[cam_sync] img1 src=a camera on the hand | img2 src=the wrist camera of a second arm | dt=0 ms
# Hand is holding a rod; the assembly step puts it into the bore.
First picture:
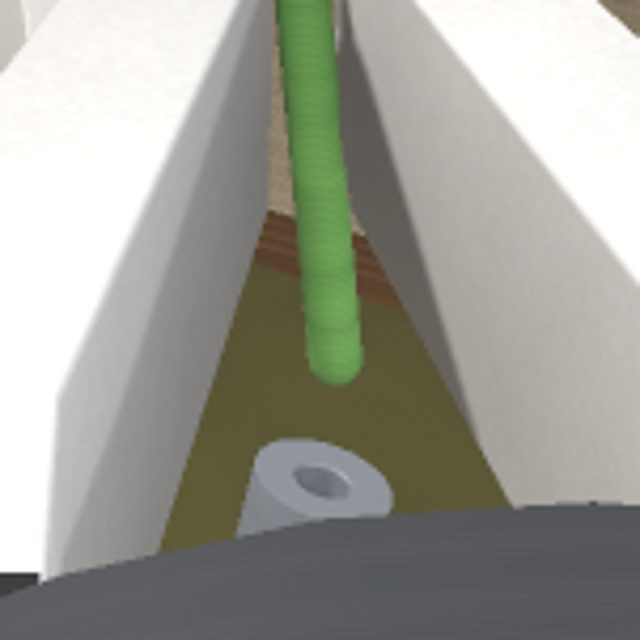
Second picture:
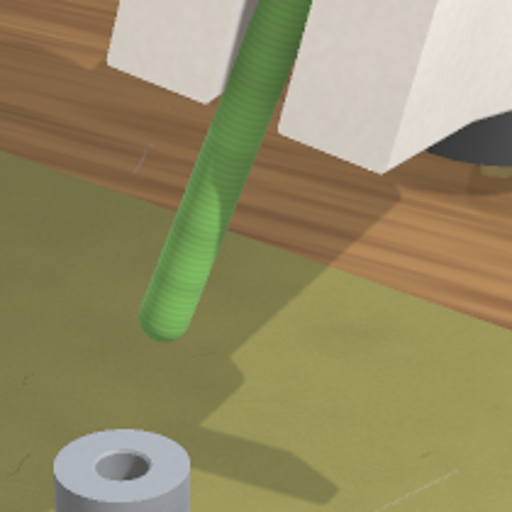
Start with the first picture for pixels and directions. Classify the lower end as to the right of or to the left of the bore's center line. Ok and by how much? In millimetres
left, 1.0 mm
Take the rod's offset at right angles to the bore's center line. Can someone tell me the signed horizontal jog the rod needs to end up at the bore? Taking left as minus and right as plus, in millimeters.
+1.0 mm
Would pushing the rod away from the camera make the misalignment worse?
No
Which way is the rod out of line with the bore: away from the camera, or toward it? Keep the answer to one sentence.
It is out of line toward the camera.
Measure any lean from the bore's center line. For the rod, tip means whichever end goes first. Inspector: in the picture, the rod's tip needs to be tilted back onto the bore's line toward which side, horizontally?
Left
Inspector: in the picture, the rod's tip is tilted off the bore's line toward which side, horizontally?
Right
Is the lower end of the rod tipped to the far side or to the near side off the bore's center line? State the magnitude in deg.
far side, 11°
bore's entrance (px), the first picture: x=323, y=480
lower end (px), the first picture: x=337, y=380
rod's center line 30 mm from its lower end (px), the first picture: x=307, y=51
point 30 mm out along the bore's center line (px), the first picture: x=409, y=153
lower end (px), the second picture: x=156, y=337
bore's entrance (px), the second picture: x=121, y=464
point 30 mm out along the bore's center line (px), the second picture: x=113, y=143
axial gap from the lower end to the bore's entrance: 11.1 mm
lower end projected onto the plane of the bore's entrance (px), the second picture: x=157, y=449
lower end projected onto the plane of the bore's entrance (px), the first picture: x=305, y=500
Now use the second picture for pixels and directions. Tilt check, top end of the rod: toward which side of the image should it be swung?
Left
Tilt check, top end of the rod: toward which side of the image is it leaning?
Right
